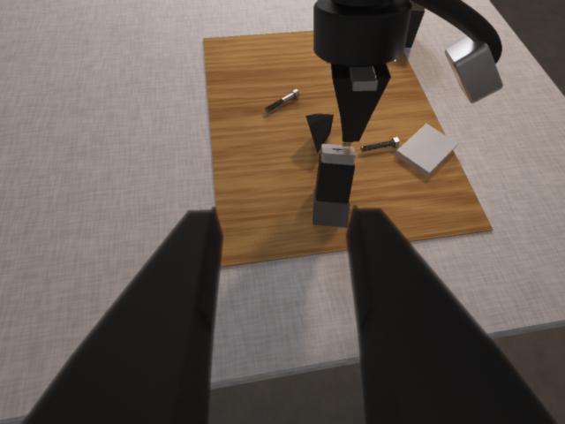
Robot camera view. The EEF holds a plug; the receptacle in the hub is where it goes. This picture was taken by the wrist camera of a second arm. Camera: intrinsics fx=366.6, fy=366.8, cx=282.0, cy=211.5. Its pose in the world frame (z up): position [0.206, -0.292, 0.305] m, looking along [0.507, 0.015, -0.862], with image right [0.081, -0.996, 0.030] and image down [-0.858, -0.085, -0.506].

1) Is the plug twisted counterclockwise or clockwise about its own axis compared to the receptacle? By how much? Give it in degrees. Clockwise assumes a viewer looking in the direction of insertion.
Can't tell exactly from this view: somewhere between 43.0° clockwise and 7.0° counterclockwise. A closer look or another angle would help.

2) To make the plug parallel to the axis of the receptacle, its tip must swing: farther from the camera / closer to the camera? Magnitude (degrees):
19.4° closer

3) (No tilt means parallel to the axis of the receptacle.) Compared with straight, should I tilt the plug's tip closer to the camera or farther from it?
Closer to the camera.

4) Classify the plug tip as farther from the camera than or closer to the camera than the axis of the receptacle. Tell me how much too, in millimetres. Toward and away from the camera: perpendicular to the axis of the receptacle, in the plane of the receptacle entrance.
Unclear from this view: probably between 0.0 mm and 11.0 mm farther. I'd look again from closer, or from another side.

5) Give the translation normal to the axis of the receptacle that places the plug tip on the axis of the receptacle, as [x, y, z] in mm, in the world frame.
[-4.7, 8.2, 2.6]

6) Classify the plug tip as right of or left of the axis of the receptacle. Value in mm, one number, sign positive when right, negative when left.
7.4

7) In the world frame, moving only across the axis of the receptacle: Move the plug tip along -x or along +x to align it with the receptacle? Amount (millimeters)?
Can't tell exactly from this view: somewhere between 12.0 mm -x and 0.0 mm. A closer look or another angle would help.

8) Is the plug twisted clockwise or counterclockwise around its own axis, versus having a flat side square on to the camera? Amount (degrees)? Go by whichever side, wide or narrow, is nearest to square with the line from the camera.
Can't tell exactly from this view: somewhere between 8.0° clockwise and 41.0° counterclockwise. I'd look again from closer, or from another side.
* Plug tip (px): (346, 145)
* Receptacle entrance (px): (337, 149)
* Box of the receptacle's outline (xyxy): [332, 148, 342, 150]
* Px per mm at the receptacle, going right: 1.1
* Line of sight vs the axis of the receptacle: 69.8°
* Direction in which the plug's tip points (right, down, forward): [-0.05, 0.64, 0.77]
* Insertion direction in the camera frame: [-0.07, 0.86, 0.51]
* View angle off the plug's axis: 51.1°
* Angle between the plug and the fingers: 8.9°
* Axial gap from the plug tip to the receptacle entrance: 1.9 mm
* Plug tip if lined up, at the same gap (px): (337, 147)
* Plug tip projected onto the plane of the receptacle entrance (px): (346, 147)
